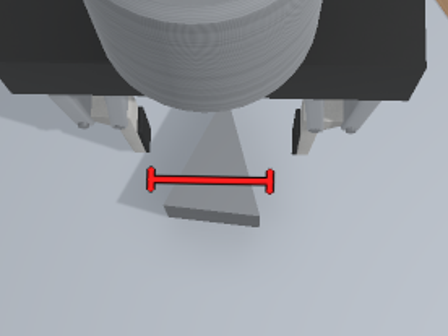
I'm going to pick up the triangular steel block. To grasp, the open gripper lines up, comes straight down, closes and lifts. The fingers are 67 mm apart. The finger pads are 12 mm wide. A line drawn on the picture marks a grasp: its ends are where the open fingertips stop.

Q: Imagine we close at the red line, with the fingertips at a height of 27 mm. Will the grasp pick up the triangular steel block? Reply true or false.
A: true
